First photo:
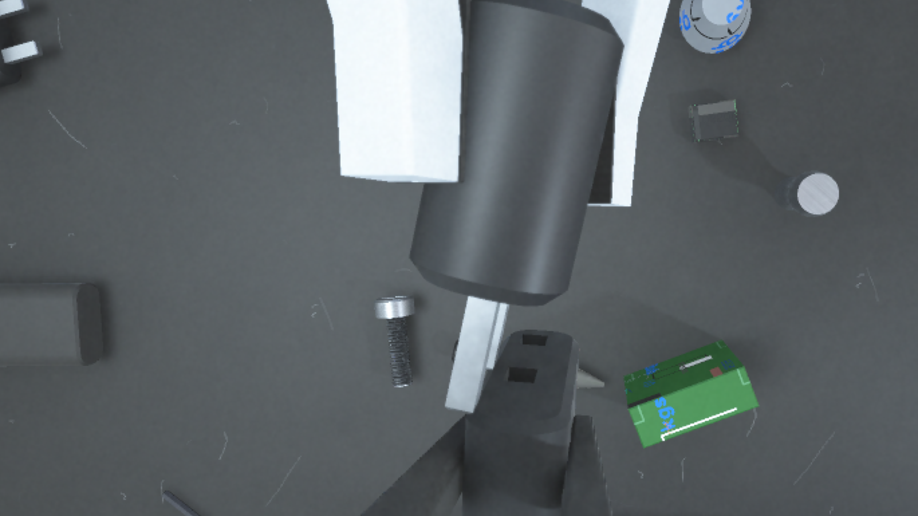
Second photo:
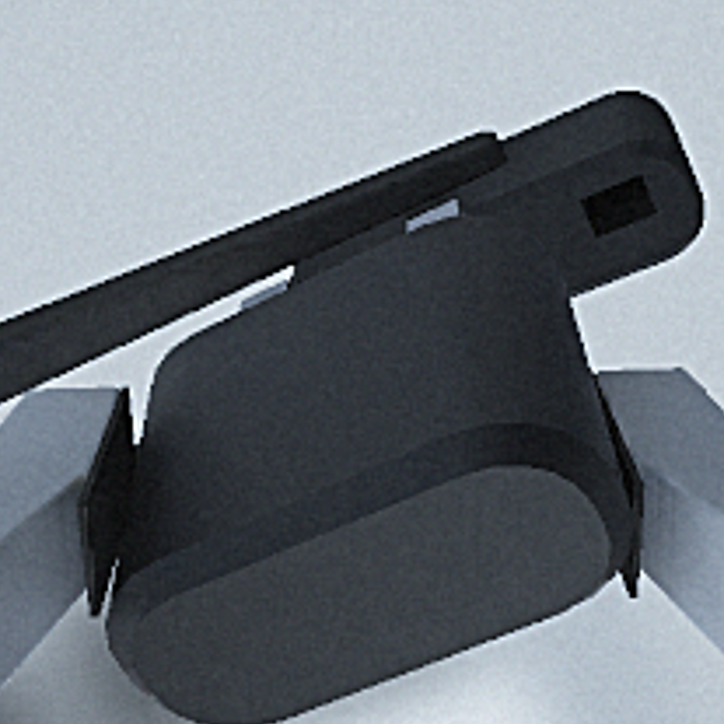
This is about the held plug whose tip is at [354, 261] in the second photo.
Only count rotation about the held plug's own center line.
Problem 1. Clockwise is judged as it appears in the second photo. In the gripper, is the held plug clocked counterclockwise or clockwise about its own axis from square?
counterclockwise
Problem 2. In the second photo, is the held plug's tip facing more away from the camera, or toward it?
away
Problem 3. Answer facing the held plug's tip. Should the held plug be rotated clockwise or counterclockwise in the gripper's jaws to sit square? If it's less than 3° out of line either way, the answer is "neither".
counterclockwise
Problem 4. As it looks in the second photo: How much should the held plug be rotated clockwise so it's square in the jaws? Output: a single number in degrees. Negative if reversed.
27
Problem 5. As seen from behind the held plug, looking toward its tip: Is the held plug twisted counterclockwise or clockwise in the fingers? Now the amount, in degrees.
counterclockwise, 27°
